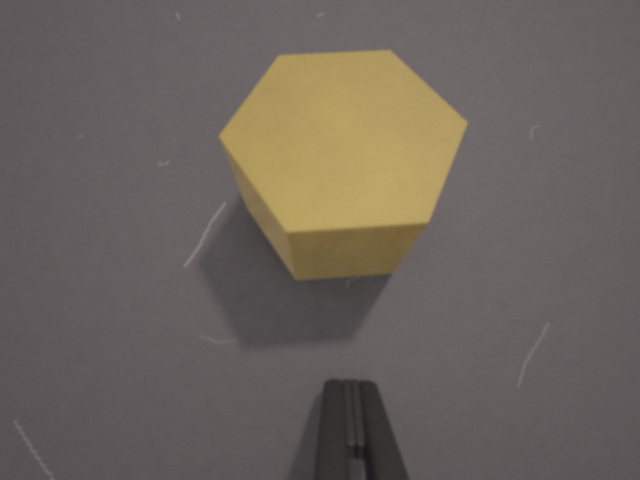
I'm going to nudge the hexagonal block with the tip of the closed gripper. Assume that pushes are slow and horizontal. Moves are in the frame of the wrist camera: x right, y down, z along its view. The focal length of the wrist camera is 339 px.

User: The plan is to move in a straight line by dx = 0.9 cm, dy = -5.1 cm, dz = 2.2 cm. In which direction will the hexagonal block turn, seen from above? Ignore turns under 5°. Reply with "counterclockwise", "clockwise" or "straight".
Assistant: counterclockwise
